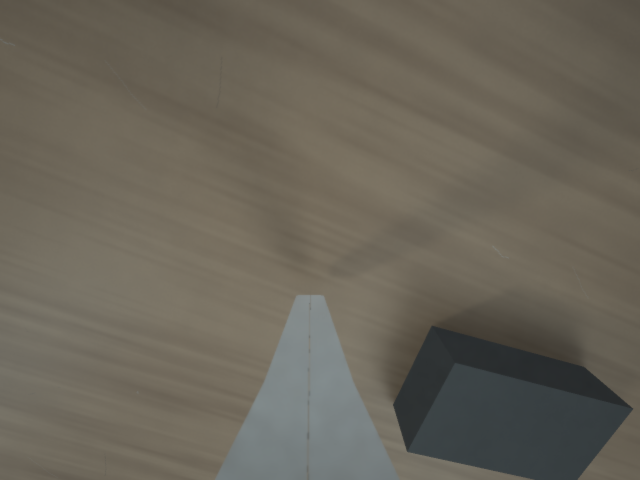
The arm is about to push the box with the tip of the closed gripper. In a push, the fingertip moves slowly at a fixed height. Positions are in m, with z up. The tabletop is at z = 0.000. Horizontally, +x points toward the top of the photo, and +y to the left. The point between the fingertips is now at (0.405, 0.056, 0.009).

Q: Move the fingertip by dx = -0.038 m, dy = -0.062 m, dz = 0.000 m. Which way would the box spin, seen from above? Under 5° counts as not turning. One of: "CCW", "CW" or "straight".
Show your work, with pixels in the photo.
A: The push goes from (310, 300) to (463, 380).
In the photo, it goes mostly right.
The center of mass is at (501, 406). Projected to the push's height, it's at (498, 401).
The push's line passes through the center of mass.
Pushing right, through the center of mass, slides it with almost no turn.
Answer: straight
